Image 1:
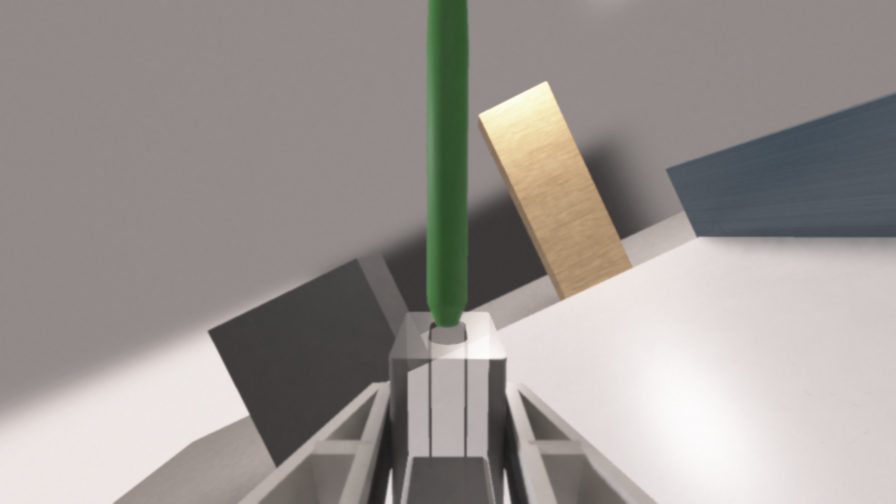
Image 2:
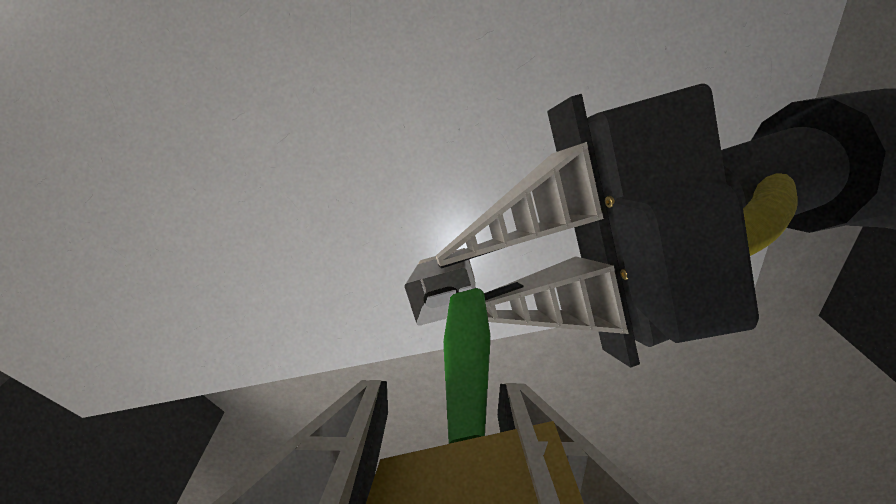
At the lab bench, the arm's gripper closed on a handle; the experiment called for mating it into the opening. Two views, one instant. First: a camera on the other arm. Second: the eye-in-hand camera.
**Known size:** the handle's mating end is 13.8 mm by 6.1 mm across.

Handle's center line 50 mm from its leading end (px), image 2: (466, 353)
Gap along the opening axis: 5.8 mm
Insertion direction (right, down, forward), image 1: [0.00, 0.99, 0.11]
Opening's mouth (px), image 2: (441, 297)
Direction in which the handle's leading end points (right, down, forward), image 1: [0.00, 0.99, 0.11]
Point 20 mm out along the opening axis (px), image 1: (447, 230)
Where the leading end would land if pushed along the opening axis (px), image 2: (466, 290)
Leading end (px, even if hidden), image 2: (466, 294)
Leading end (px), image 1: (447, 319)
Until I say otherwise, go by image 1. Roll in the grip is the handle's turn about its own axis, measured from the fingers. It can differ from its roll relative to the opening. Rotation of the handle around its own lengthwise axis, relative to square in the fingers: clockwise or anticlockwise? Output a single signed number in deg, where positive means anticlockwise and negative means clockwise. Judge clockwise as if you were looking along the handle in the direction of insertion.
18
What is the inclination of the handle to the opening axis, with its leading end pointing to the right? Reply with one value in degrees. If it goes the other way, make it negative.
0
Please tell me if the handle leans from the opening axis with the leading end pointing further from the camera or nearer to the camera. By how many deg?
0°
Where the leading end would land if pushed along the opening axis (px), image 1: (447, 352)
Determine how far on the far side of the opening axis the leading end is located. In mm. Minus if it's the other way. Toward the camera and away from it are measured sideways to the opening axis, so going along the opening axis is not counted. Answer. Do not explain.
-11.2
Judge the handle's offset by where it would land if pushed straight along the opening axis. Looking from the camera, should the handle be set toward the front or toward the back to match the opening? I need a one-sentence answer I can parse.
It should be set toward the back.
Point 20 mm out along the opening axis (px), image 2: (437, 314)
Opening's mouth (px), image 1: (447, 330)
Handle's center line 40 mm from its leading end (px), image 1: (447, 66)
